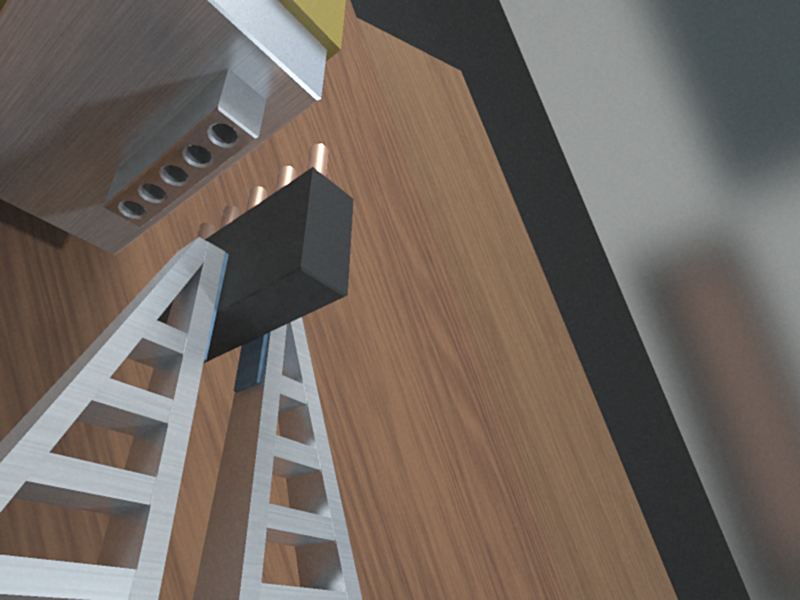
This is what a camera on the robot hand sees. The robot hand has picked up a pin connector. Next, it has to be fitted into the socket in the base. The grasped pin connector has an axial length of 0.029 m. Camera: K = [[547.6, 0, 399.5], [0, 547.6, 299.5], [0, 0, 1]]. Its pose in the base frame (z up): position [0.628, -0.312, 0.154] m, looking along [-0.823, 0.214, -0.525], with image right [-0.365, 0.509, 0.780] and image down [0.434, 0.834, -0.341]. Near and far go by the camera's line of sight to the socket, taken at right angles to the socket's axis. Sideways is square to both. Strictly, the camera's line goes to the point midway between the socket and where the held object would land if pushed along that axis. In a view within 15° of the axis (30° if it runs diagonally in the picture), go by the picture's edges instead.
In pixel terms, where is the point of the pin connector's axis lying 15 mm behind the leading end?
[246, 256]
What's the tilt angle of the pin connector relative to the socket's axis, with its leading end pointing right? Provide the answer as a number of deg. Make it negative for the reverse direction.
0
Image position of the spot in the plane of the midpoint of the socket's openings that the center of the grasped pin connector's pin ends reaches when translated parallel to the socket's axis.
[264, 163]
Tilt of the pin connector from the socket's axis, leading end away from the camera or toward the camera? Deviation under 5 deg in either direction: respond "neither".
neither
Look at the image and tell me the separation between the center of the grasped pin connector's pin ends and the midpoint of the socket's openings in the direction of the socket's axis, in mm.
8
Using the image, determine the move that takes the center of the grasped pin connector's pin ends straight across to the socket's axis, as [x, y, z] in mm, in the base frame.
[5.3, -7.4, -16.6]
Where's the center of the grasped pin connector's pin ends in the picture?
[258, 192]
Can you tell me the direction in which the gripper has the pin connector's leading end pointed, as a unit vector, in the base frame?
[-0.81, -0.58, 0.00]
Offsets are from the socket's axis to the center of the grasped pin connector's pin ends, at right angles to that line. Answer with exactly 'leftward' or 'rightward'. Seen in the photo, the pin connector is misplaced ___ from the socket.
rightward
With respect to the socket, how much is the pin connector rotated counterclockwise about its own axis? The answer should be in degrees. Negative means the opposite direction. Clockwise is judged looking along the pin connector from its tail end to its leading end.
0
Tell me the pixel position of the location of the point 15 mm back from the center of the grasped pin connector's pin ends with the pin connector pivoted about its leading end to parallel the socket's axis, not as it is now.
[246, 256]
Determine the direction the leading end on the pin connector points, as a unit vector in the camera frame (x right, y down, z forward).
[0.00, -0.84, 0.54]
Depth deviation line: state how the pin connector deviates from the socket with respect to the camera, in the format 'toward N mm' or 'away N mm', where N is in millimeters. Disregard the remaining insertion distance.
toward 11 mm
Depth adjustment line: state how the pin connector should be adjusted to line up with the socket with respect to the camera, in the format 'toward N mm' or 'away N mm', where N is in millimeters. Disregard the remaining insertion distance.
away 11 mm
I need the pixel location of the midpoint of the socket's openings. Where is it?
[174, 175]
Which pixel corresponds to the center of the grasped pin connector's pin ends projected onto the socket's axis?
[165, 204]
